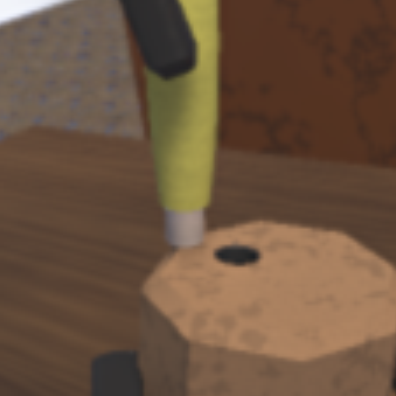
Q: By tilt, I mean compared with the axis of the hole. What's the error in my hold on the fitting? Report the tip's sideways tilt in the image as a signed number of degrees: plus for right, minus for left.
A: 3°
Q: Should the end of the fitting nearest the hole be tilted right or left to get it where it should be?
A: left
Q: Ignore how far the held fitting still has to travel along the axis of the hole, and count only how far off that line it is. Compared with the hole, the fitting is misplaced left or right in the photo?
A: Left
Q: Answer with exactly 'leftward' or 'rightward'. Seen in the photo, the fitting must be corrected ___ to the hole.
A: rightward
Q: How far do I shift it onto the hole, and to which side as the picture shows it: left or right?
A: 6.3 mm to the right
